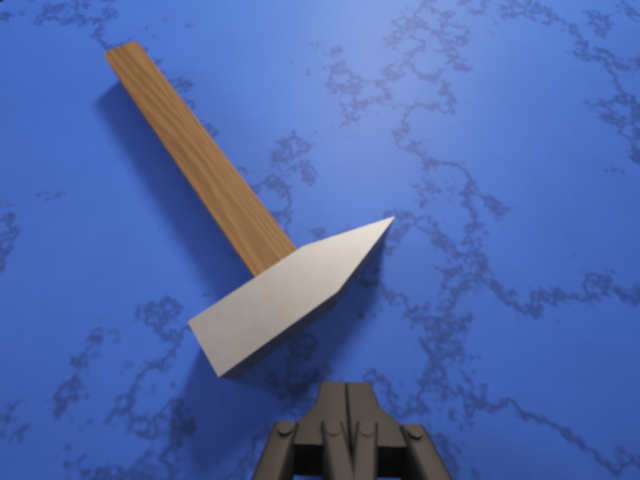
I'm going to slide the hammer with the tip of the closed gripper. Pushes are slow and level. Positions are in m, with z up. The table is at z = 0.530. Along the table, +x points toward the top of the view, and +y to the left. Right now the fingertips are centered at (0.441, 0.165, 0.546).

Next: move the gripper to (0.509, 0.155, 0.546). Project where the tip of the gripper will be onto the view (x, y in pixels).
(360, 236)

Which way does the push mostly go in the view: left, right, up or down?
up

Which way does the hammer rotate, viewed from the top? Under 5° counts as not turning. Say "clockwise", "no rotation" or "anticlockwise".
anticlockwise
